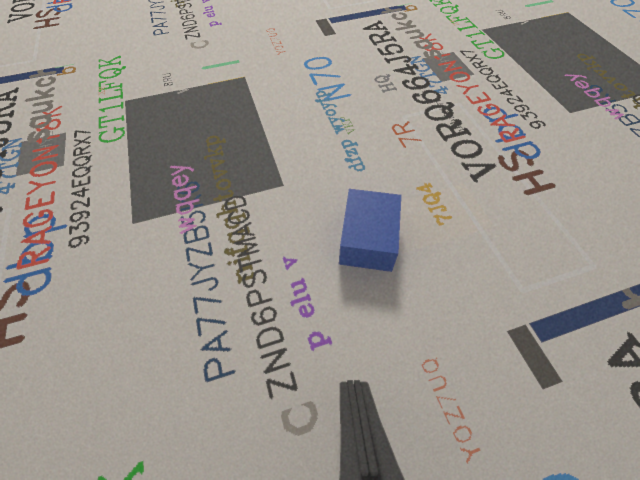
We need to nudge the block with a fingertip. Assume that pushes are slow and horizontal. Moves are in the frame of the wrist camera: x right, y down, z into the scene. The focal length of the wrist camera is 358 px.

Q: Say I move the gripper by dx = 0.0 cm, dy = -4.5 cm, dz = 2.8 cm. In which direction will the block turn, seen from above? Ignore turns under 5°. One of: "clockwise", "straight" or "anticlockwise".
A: clockwise
